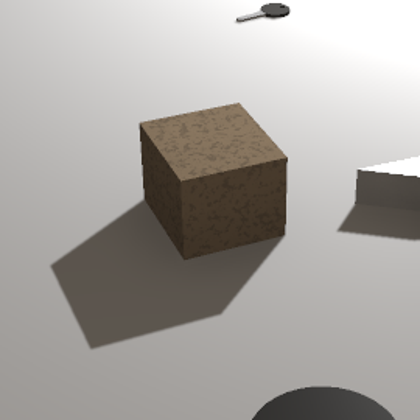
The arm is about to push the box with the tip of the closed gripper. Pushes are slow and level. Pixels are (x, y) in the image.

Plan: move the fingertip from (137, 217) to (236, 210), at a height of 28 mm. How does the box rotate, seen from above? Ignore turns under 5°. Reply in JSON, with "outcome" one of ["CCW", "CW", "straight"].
{"outcome": "CCW"}
